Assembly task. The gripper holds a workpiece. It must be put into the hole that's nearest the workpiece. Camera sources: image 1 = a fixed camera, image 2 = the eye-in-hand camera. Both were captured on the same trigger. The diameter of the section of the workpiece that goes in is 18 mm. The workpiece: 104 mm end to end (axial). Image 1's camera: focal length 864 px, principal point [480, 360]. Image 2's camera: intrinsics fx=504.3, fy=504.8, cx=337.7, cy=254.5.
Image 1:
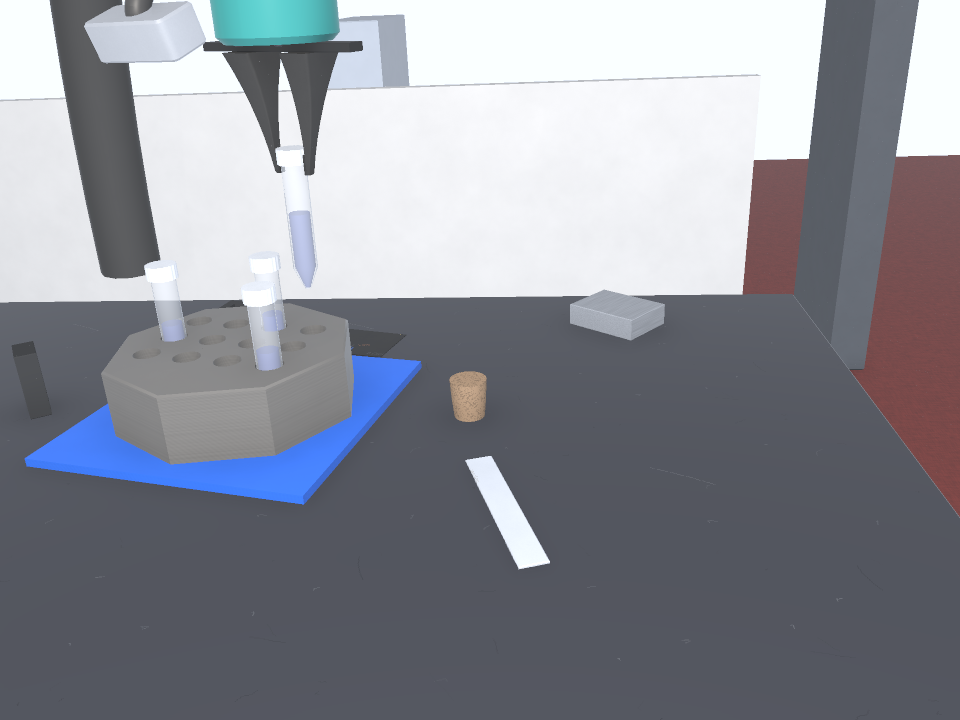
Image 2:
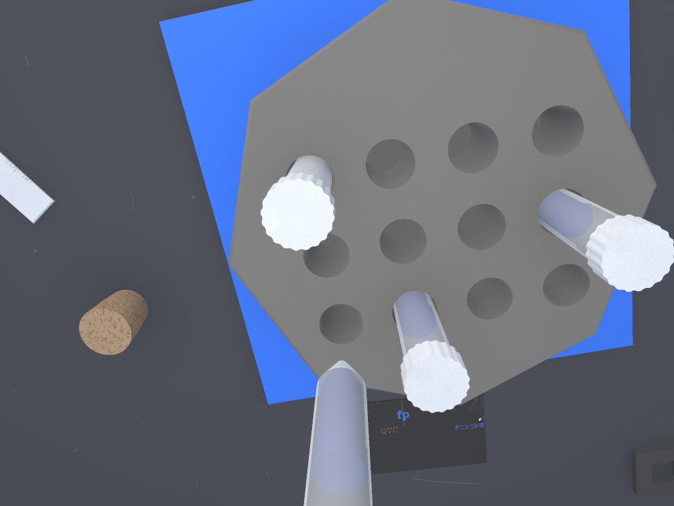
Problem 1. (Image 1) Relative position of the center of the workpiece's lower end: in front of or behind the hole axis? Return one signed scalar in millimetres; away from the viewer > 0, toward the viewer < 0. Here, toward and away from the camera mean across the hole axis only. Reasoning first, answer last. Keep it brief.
Image 1: tip at [308, 287], hole at [313, 329]
Image 2: tip at [341, 365], hole at [341, 324]
Let g be the gap along the axis, d the offset away from image 1's camera, and s the offset to the right in image 1
s ≈ 0.2 mm
In image 1 it looks 31.6 mm out along the axis: 0.94 g + 0.35 d = 31.6
In image 2 it looks 0.5 mm across the axis (right is positive): 0.66 d - 0.75 s = 0.5
Solving: g = 33.3 mm, d = 1.0 mm
=> 1.0

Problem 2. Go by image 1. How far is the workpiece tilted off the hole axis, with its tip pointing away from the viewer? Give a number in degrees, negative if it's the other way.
0
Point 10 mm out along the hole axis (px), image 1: [311, 317]
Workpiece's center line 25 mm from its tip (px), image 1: [304, 255]
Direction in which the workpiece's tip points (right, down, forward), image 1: [0.03, 0.92, 0.40]
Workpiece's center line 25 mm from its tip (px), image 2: [340, 404]
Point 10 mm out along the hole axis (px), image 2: [341, 334]
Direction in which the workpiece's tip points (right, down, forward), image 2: [0.02, -0.33, 0.95]
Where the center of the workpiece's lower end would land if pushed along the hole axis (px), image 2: [342, 326]
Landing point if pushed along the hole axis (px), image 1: [313, 329]
